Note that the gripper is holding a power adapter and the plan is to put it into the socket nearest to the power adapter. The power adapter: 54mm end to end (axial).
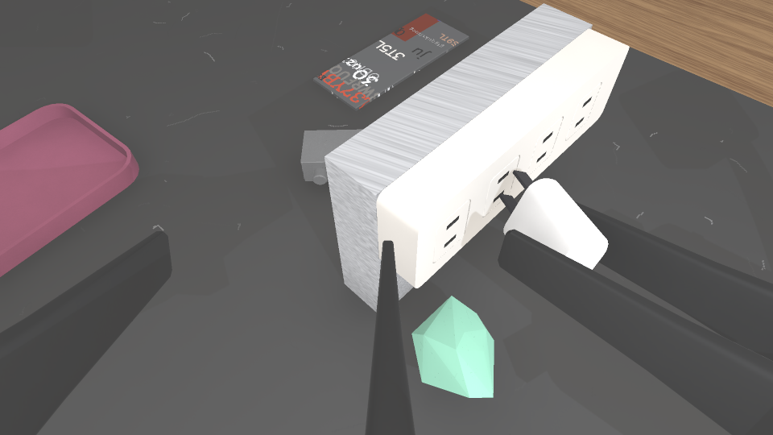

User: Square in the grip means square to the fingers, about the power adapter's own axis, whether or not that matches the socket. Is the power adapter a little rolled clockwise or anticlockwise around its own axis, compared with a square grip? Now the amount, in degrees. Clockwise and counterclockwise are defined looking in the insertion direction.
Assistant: 13.9° clockwise
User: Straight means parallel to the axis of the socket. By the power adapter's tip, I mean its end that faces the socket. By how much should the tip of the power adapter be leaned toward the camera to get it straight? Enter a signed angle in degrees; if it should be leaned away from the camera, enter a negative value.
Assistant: 29.7°
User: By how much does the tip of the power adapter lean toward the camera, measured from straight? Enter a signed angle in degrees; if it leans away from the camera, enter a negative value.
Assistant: -29.7°
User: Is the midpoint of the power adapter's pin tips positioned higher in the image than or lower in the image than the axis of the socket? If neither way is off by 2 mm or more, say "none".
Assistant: higher
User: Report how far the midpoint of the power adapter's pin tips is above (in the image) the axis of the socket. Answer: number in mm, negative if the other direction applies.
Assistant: 3.7
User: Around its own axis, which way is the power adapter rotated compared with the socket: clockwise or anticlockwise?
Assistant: clockwise
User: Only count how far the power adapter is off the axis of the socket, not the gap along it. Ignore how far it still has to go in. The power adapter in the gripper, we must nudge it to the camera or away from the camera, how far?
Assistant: To the camera, 4.0 mm.
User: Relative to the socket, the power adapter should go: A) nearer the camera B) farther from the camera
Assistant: A
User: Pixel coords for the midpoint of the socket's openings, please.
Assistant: [500, 187]
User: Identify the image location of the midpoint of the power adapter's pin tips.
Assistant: [511, 183]
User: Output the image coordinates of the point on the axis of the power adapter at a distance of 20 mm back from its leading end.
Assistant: [532, 212]
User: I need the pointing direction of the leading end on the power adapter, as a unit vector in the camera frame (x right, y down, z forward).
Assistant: [-0.25, -0.62, 0.74]
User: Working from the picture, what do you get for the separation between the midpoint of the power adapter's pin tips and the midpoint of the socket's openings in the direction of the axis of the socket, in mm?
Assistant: 2.0
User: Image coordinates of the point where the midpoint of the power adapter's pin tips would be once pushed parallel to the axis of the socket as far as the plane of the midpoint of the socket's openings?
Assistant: [508, 181]
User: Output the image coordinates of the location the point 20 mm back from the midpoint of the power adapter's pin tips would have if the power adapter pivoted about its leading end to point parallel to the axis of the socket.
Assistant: [550, 208]
